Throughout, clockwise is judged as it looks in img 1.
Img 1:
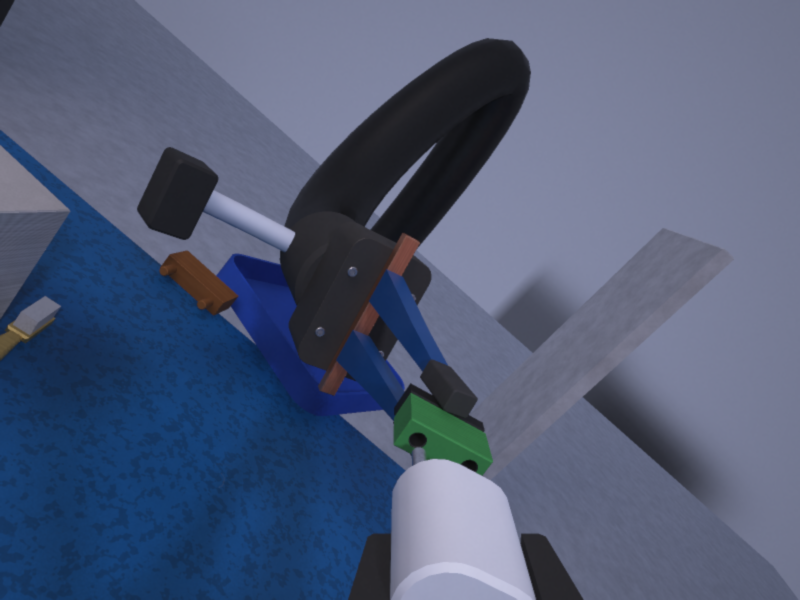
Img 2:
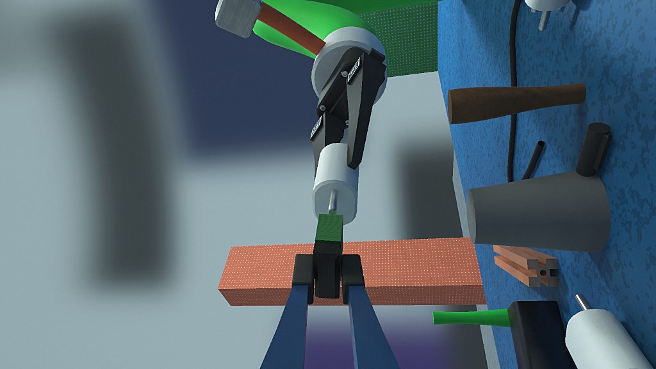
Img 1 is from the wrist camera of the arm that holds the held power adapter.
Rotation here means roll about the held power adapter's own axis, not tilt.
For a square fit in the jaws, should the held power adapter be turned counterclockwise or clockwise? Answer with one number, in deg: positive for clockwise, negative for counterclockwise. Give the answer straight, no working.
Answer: -31.0
